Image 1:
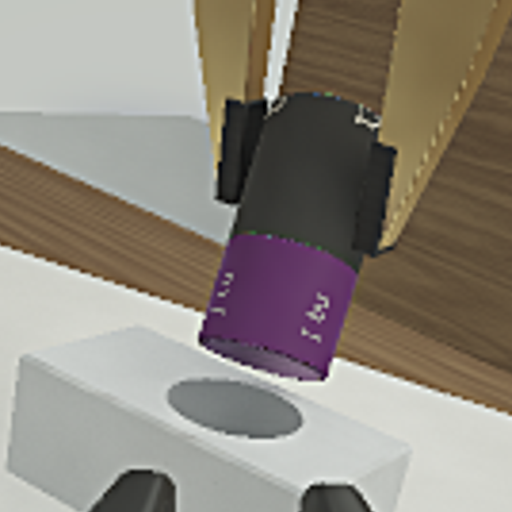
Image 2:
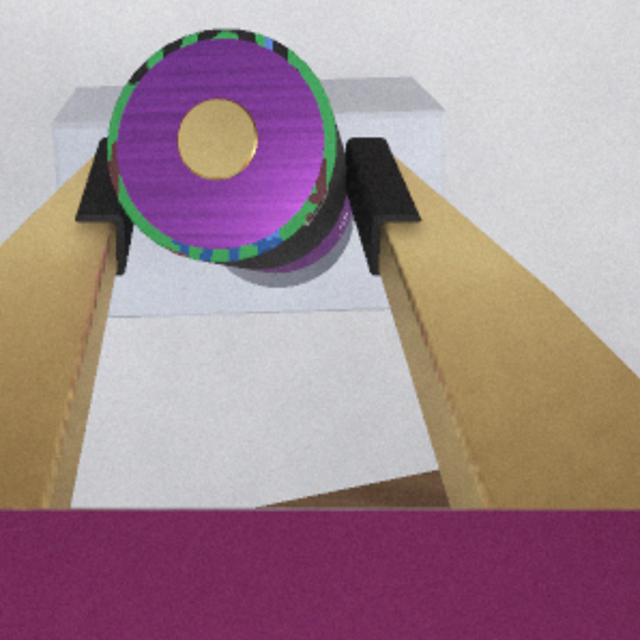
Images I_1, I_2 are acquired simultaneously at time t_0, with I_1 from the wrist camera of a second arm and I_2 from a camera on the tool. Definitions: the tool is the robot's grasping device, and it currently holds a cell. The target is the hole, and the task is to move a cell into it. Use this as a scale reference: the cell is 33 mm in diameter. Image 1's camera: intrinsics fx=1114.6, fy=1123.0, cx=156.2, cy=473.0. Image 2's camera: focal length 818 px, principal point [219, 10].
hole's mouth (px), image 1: [234, 406]
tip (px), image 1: [261, 360]
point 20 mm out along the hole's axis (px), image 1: [251, 328]
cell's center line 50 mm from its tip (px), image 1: [321, 166]
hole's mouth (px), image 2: [278, 217]
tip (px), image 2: [274, 190]
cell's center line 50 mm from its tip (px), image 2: [232, 152]
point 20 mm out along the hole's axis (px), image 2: [286, 258]
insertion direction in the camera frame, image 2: [0.00, -0.16, 0.99]
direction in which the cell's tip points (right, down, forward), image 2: [0.19, 0.32, 0.93]
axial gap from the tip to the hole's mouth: 9 mm
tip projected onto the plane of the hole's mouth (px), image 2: [271, 174]
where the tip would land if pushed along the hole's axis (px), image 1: [253, 396]

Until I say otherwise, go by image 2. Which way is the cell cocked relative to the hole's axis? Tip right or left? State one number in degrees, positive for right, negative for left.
6

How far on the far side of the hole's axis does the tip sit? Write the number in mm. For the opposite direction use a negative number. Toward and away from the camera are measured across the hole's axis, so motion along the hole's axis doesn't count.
-10

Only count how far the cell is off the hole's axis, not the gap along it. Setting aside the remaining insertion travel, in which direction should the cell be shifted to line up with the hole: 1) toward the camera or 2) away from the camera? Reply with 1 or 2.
2

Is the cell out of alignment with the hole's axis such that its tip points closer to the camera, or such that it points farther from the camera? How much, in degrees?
farther, 30 degrees

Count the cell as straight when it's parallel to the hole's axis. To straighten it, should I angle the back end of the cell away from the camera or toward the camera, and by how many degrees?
Away from the camera, 30 degrees

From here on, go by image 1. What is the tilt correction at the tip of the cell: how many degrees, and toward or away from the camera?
30° away from the camera

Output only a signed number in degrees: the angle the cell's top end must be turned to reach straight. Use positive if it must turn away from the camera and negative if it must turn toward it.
-30
